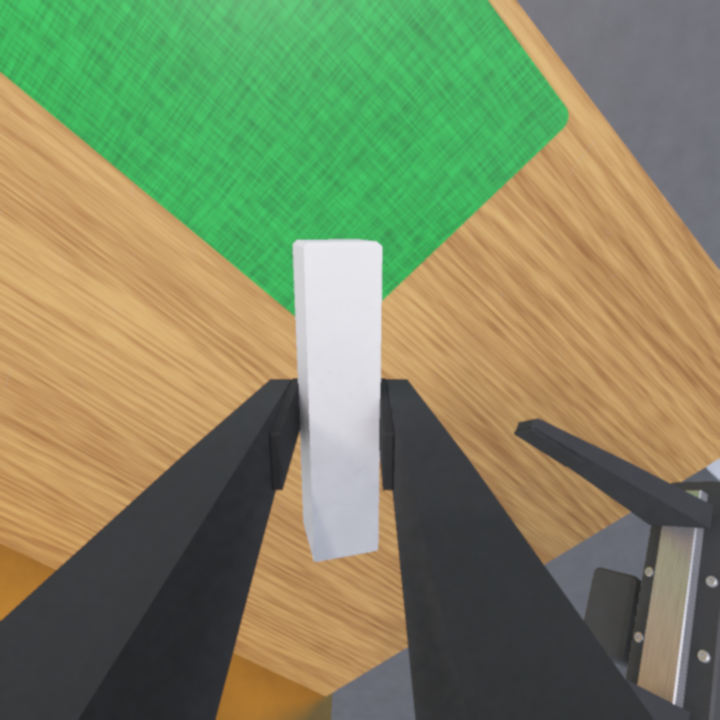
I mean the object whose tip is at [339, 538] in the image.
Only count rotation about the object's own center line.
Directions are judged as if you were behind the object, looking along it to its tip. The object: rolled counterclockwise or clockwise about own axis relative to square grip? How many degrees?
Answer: Counterclockwise, 15°
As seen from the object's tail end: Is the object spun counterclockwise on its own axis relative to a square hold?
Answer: Yes
